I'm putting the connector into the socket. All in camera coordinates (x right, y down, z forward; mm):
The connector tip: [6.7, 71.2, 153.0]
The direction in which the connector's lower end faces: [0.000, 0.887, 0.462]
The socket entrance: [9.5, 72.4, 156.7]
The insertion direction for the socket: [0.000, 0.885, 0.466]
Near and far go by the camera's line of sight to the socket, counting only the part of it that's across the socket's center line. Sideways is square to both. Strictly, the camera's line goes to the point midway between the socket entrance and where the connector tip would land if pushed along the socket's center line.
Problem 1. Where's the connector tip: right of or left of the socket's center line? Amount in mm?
left, 3 mm
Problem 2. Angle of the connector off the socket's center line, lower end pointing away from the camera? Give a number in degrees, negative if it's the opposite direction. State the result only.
-0.2
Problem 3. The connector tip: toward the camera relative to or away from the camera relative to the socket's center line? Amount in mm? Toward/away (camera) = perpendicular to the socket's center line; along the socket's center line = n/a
toward, 3 mm
